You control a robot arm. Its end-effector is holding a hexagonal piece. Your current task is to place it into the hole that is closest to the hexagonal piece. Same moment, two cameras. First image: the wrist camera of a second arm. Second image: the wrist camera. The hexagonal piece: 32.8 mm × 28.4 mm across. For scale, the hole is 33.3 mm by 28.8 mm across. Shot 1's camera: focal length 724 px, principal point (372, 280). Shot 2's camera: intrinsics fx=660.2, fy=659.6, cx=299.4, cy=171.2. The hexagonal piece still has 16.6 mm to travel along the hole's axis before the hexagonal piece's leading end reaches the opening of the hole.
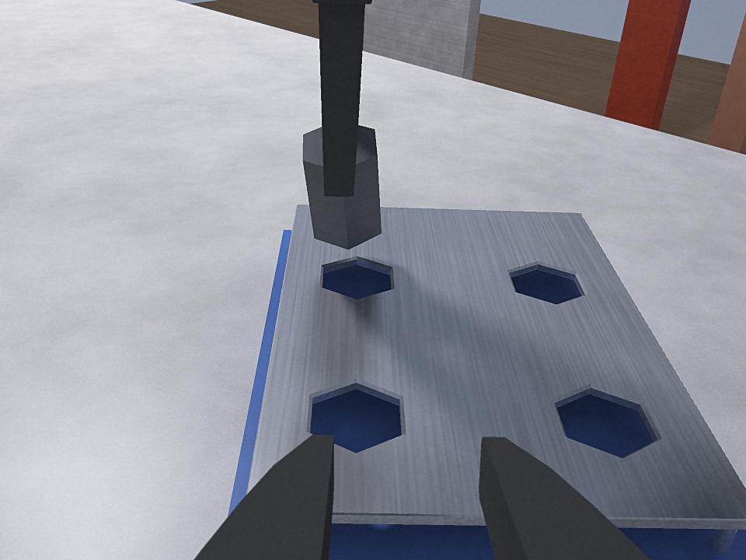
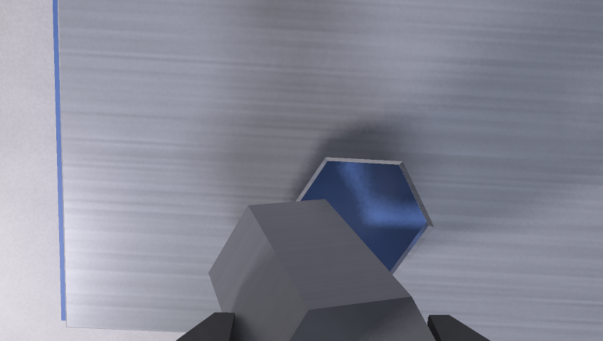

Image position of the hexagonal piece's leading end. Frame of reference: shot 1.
(347, 222)

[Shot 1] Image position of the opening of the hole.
(357, 276)

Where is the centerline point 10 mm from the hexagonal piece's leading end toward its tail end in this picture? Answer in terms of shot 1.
(345, 205)

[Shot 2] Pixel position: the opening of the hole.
(359, 223)

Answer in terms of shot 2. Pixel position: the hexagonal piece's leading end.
(285, 264)

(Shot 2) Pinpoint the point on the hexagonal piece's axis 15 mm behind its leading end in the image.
(306, 299)

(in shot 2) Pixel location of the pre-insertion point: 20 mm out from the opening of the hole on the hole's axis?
(368, 252)

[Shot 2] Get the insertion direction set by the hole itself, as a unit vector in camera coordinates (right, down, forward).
[-0.01, -0.23, 0.97]

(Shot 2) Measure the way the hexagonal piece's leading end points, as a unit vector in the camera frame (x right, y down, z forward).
[-0.28, -0.32, 0.90]

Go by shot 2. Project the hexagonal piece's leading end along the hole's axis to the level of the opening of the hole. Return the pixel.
(286, 238)

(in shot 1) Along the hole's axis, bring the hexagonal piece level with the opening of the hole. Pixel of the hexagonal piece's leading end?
(346, 256)

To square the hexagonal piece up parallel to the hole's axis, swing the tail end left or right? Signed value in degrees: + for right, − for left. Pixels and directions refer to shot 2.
-15

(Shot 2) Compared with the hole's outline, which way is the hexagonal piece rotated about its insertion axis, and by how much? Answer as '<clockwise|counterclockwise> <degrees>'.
counterclockwise 2

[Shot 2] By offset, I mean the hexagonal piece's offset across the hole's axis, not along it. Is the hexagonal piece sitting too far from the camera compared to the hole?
Yes

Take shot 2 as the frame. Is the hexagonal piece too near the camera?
No

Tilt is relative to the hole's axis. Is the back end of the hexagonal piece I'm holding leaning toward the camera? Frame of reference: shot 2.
No.

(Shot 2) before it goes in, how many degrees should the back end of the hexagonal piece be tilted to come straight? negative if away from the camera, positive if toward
+8°

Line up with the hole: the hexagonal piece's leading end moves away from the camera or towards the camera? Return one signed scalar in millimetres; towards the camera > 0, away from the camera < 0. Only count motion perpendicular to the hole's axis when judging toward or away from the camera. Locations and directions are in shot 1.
16.8

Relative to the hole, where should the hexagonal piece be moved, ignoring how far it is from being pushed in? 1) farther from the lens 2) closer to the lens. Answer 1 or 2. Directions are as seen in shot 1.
2
